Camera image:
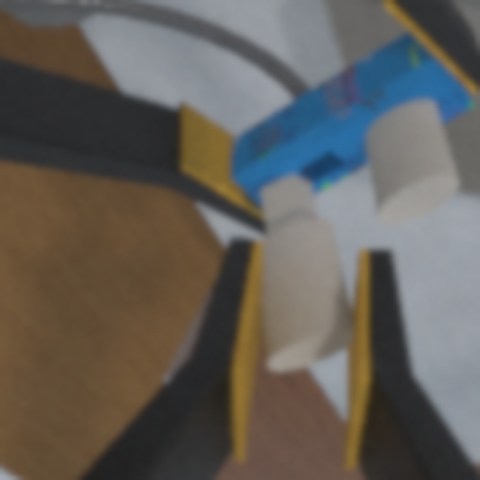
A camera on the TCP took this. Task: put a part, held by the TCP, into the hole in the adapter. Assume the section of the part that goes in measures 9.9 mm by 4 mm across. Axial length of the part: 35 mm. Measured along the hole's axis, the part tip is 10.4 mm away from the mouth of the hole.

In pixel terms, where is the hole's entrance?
[319, 169]
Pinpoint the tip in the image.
[282, 187]
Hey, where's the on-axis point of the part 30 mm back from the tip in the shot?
[306, 322]
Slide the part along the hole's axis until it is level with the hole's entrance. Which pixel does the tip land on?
[281, 153]
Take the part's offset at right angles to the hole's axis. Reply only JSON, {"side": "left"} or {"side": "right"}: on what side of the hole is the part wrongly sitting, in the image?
{"side": "left"}
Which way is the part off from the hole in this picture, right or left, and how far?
Left, 7.3 mm
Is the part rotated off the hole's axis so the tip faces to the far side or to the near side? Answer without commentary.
Near side
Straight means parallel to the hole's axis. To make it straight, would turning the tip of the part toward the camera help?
No
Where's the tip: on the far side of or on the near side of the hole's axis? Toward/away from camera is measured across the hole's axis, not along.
Near side
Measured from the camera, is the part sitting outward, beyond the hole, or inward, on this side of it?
Inward
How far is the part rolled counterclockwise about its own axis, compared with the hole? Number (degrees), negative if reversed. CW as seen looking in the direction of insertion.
-8.5
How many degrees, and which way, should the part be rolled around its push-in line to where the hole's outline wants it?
8.5° counterclockwise.
